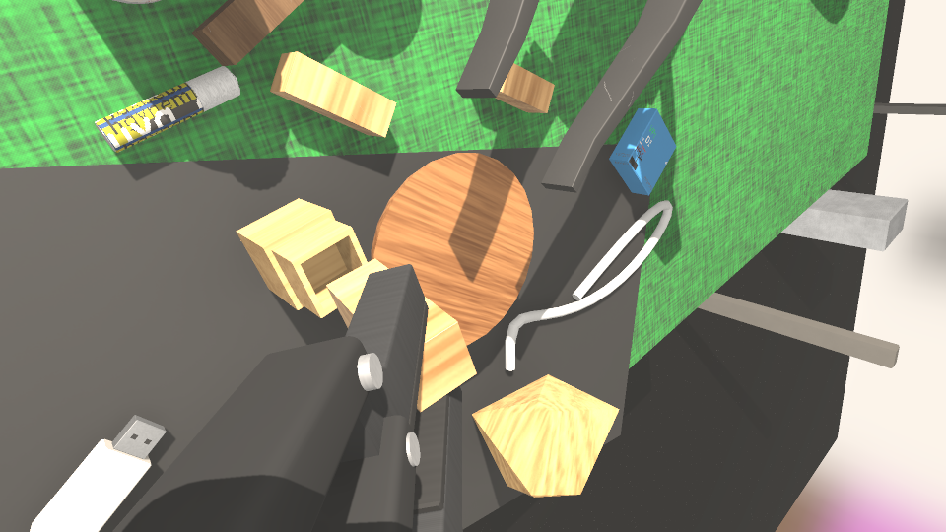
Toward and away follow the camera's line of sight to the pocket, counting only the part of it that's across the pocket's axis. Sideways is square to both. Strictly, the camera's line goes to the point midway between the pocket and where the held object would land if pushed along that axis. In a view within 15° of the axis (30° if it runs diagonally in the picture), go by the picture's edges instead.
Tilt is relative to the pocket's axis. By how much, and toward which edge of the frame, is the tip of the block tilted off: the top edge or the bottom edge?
7° toward the top edge
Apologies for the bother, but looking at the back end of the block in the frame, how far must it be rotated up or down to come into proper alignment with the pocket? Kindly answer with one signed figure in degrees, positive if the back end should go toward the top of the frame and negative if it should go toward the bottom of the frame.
+7°
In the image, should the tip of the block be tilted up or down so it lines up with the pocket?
down
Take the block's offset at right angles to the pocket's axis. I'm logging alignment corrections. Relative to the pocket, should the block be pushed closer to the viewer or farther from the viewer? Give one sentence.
It should be pushed farther from the viewer.
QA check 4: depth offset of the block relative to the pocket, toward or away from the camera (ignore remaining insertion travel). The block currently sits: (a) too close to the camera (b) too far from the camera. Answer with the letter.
a
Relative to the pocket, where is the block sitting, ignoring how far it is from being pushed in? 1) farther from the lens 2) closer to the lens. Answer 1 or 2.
2
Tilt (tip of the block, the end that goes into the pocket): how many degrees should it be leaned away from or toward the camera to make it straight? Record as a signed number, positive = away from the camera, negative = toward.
-4°
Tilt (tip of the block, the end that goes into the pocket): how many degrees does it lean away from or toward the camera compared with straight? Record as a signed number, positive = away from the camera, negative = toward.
4°
